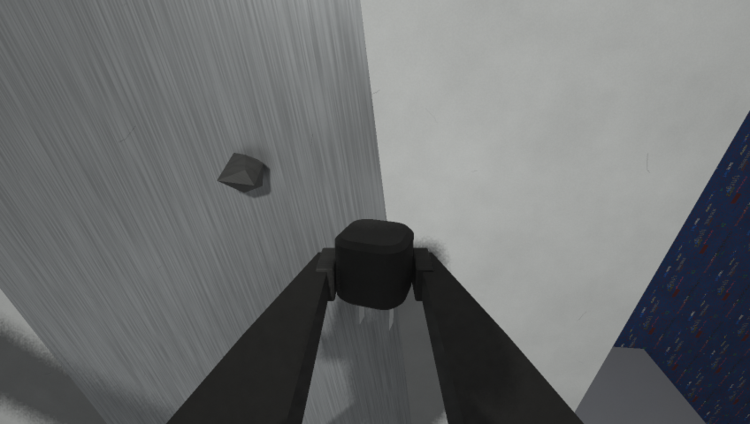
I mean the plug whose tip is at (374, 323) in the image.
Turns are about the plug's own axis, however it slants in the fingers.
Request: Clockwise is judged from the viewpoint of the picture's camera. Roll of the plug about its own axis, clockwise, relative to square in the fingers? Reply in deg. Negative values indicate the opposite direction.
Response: 18

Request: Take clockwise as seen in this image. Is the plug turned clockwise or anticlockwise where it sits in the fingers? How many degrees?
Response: 18 degrees clockwise

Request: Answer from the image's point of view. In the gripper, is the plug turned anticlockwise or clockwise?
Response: clockwise

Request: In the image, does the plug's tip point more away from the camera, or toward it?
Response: away
